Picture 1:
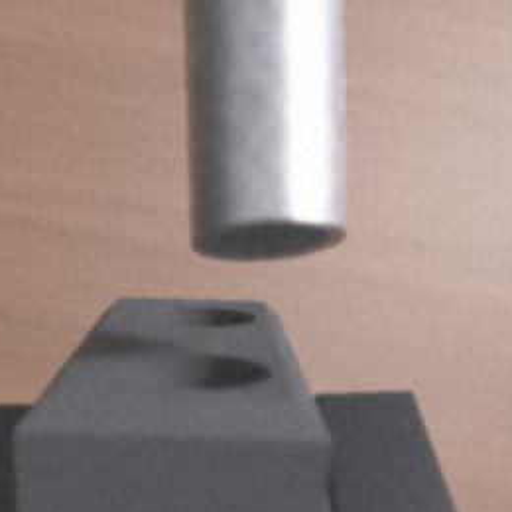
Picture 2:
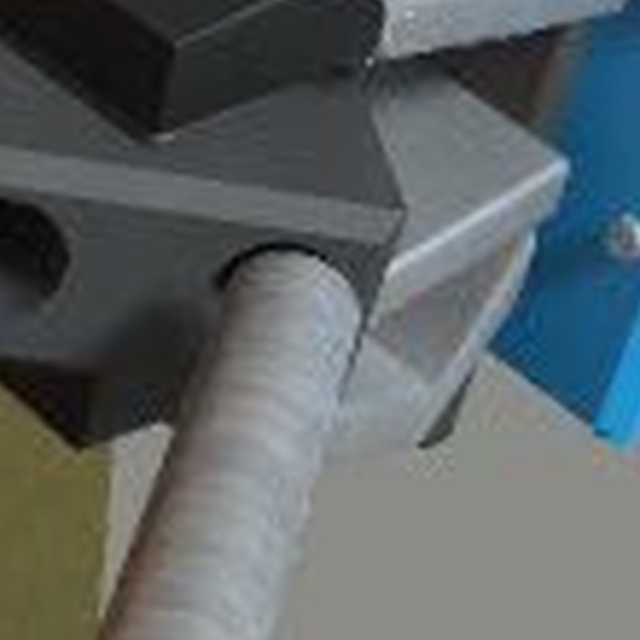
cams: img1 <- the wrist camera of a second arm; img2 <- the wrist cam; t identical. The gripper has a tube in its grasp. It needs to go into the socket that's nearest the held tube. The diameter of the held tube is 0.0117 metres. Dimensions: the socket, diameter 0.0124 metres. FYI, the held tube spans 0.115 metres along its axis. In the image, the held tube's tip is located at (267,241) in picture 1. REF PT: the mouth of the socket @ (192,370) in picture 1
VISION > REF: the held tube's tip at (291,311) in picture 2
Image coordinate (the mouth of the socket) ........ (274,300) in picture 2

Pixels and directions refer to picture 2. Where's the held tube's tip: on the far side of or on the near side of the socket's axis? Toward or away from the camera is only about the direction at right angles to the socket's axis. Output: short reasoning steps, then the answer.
Picture 2: tip at (291,311), socket at (274,300)
Picture 1: tip at (267,241), socket at (192,370)
Let g be the gap along the axis, d the offset away from picture 2's camera, and s the offset to the right in picture 2
s ≈ 1.2 mm
In picture 2 it looks 1.2 mm out along the axis: 0.59 g + 0.81 d = 1.2
In picture 1 it looks 9.6 mm out along the axis: 0.97 g - 0.11 d - 0.2 s = 9.6
Solving: g = 9.5 mm, d = -5.5 mm
Answer: near side
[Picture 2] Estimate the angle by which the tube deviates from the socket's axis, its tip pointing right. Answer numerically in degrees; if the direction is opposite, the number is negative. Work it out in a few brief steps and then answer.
Tip at (291,311)
30 mm back along its center line: (218,532)
If it were straight, that would be at (358,541)
The difference has a component of 132.6 px left
At about 13.47 px/mm, that's 132.6 / 13.47 = 9.8 mm
Its tail end leans asin(9.8 / 30) = 19° that way, so its tip points right
Answer: 19
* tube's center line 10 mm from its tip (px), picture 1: (264,104)
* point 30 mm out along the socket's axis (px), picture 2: (335,517)
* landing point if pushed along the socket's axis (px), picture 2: (272,248)
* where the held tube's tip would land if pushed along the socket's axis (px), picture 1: (259,367)
